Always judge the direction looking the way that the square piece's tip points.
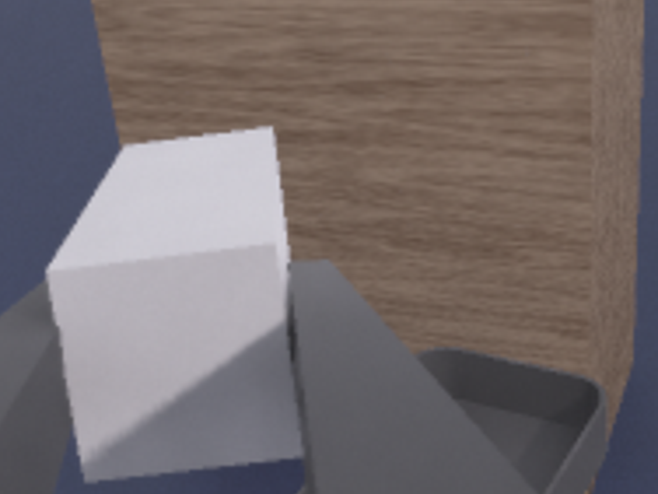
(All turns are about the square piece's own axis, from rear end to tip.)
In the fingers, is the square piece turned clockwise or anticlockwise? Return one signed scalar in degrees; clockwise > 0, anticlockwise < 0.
-4
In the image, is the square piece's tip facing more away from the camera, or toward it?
Away
